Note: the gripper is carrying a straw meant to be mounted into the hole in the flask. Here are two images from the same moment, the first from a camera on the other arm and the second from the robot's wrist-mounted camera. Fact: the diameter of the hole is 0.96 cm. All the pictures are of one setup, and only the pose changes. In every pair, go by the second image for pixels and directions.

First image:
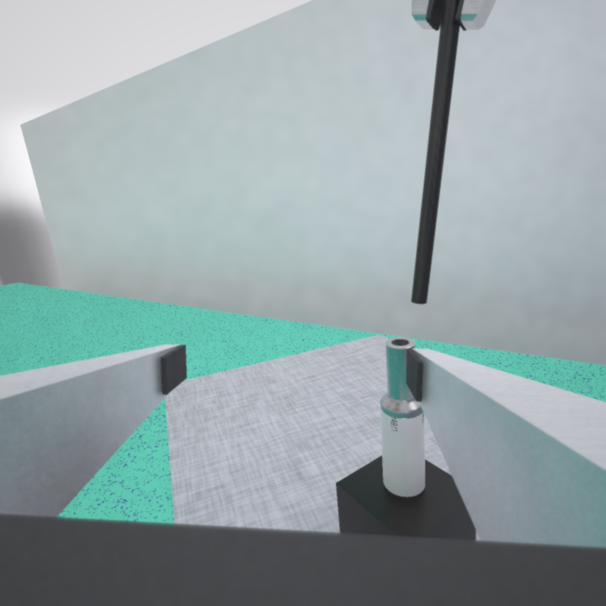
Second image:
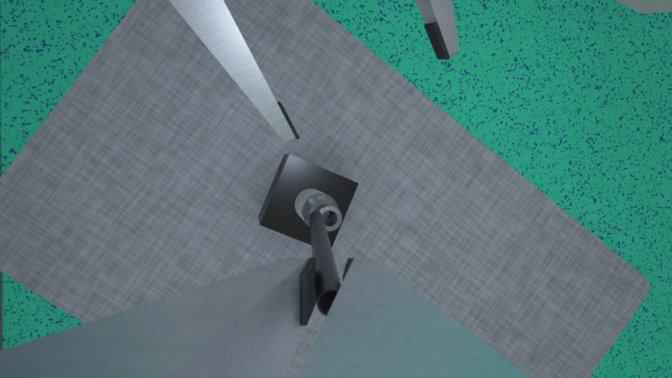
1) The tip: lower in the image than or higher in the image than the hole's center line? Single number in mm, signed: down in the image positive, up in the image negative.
-3.4
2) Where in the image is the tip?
[316, 218]
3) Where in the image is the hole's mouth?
[329, 218]
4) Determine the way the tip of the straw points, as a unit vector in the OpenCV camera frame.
[-0.07, -0.12, 0.99]

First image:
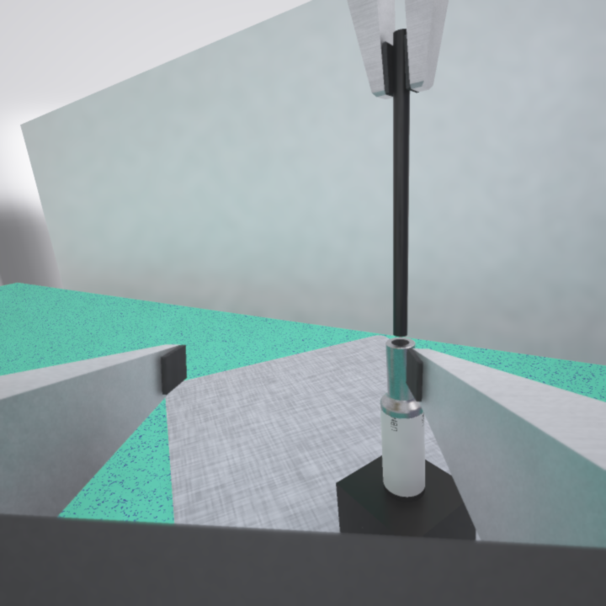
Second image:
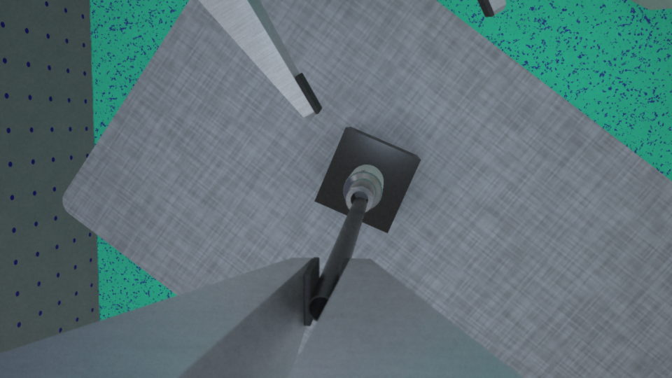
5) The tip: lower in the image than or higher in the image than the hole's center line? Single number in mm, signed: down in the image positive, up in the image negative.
1.8
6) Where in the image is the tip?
[360, 204]
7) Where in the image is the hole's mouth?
[359, 199]
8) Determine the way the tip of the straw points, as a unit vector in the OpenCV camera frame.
[0.11, -0.18, 0.98]

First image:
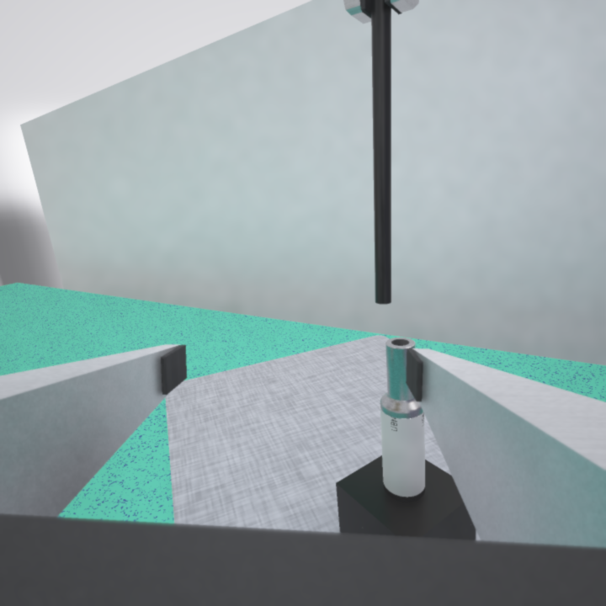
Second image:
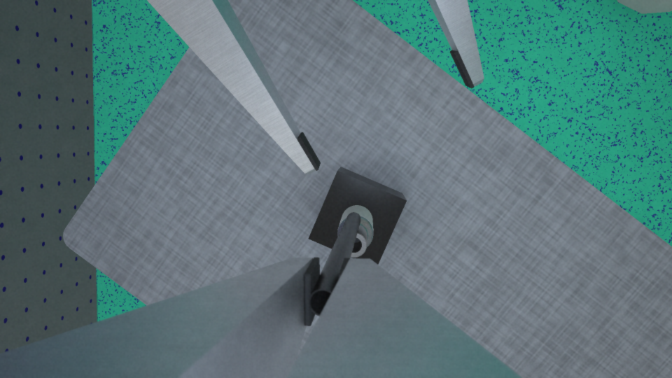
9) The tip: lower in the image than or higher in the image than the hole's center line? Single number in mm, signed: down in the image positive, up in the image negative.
-20.5
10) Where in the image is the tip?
[353, 219]
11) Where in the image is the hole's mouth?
[353, 245]
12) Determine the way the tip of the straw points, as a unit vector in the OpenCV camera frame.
[0.09, -0.11, 0.99]

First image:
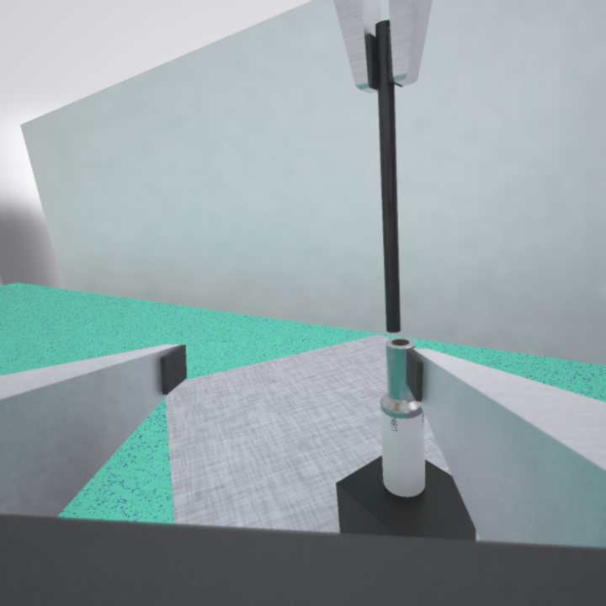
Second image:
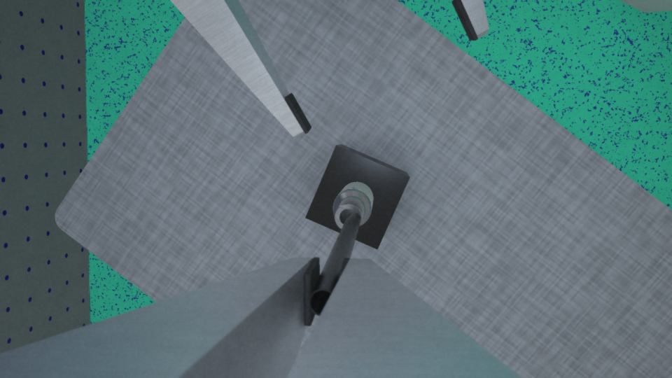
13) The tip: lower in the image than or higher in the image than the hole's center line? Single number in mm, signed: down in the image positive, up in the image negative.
0.0
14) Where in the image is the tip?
[353, 219]
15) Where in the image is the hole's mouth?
[348, 217]
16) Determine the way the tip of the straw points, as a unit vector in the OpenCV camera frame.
[0.09, -0.11, 0.99]

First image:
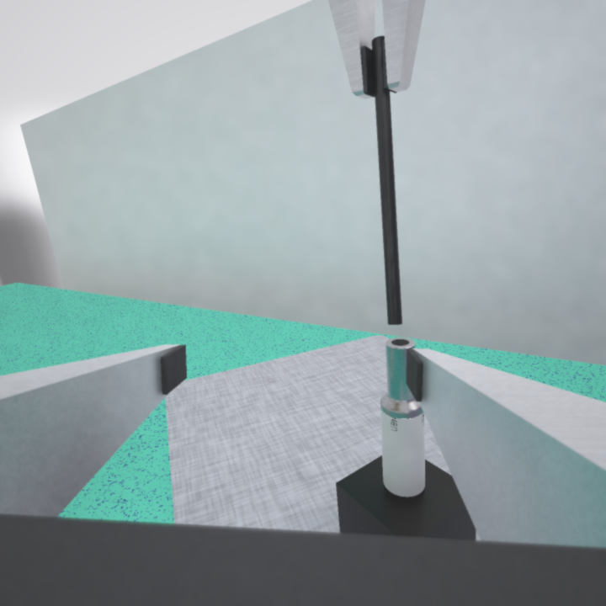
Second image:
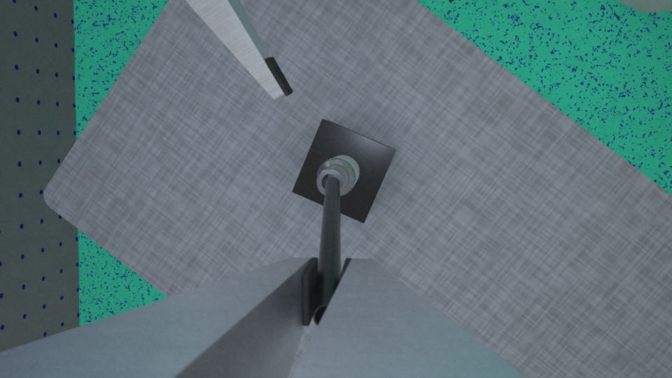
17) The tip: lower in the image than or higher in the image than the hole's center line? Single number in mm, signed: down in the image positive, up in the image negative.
-0.1
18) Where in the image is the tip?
[332, 183]
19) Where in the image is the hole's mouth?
[330, 182]
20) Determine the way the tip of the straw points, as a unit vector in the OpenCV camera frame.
[0.00, -0.27, 0.96]
